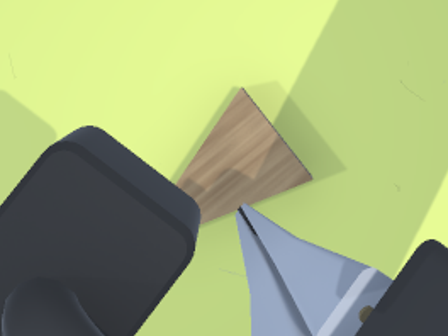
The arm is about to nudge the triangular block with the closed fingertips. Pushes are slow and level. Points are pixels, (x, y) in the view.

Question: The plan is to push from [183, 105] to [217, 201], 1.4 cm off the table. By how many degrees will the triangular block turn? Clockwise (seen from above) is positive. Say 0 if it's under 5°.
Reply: -23
